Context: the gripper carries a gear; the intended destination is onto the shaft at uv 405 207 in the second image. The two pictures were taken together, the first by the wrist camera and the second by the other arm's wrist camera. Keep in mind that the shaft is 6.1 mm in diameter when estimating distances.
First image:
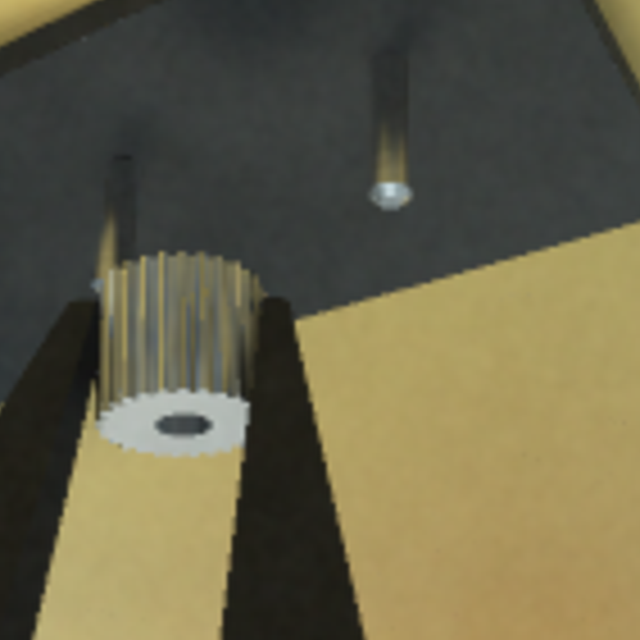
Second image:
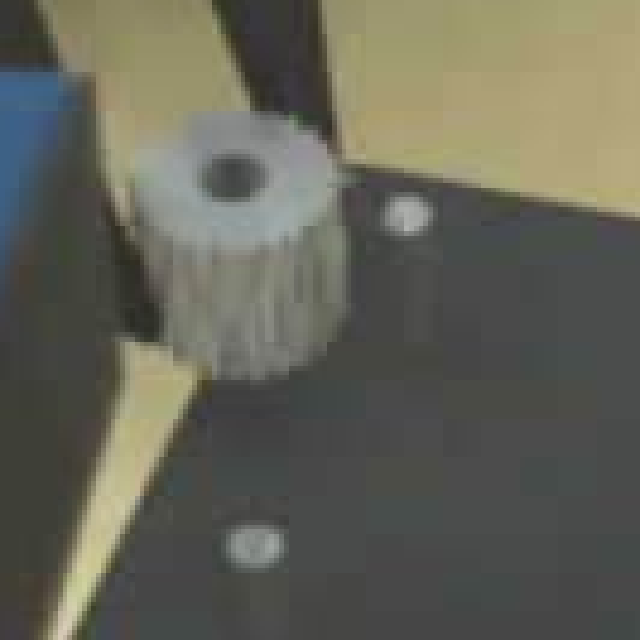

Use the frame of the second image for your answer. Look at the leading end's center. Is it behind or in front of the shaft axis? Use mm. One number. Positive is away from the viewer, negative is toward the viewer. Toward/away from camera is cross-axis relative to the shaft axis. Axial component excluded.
-22.9
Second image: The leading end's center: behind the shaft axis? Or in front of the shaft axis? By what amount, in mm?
in front, 22.9 mm
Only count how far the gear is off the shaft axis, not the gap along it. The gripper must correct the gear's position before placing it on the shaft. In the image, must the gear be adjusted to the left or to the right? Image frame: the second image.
To the right
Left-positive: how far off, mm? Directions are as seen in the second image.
21.0 mm
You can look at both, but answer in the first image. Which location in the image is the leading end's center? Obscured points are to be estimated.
(182, 294)
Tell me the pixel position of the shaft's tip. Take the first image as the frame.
(390, 202)
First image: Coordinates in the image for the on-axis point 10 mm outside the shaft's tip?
(391, 262)
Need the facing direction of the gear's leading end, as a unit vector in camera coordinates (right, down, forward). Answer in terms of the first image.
[-0.09, -0.90, 0.42]
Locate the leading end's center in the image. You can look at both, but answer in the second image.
(243, 307)
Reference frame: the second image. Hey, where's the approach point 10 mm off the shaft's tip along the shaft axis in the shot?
(400, 152)
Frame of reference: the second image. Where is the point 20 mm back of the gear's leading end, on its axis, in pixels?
(233, 181)
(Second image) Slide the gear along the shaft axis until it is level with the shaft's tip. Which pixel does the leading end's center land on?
(254, 367)
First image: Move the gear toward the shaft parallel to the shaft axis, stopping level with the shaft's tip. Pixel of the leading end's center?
(188, 229)
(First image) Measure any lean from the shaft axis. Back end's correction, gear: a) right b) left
b
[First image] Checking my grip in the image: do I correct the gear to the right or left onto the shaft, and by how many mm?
Right, 29.4 mm
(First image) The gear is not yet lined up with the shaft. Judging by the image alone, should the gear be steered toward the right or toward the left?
Toward the right
